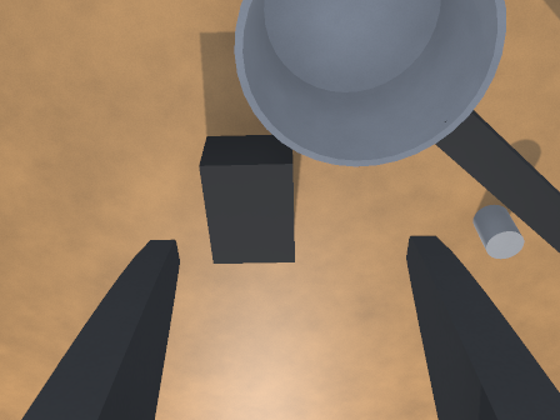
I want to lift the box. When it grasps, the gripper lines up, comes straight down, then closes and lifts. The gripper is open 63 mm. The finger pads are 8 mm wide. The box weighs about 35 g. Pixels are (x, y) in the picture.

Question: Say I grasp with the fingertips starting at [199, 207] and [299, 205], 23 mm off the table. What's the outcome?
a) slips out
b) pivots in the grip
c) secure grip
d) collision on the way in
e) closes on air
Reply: c
